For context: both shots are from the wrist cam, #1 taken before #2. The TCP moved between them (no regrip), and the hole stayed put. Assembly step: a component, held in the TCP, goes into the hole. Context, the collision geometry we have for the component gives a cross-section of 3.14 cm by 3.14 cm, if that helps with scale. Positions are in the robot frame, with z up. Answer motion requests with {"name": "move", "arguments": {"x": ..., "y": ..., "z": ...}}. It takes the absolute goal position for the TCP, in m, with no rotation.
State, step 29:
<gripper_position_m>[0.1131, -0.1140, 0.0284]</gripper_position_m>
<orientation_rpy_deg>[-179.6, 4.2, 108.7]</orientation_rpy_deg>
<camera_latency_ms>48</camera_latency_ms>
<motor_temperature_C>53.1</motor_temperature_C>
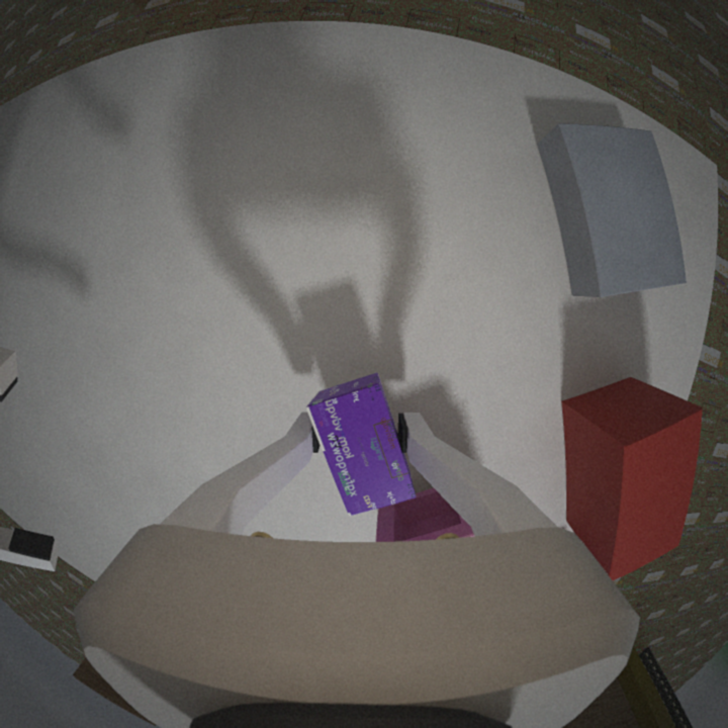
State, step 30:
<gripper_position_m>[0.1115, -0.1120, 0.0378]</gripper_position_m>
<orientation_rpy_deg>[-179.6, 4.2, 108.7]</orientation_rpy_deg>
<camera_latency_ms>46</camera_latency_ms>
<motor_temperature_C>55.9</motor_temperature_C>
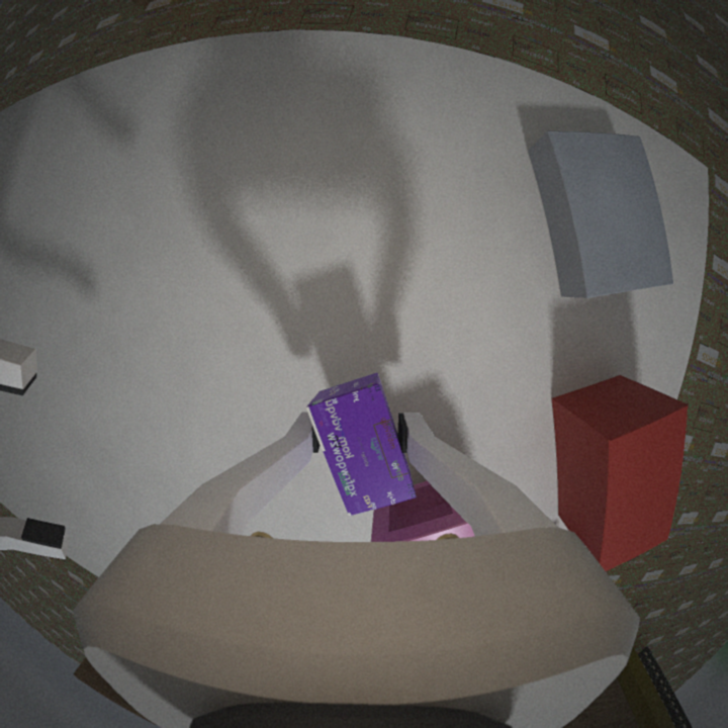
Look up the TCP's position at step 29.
[0.1131, -0.1140, 0.0284]
